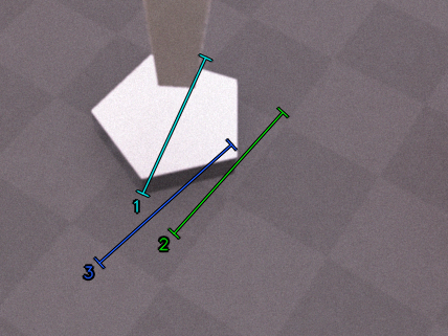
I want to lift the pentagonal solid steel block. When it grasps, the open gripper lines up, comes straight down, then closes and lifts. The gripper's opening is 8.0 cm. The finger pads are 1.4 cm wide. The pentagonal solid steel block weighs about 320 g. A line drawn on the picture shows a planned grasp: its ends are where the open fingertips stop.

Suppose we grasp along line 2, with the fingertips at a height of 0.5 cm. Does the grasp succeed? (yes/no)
no
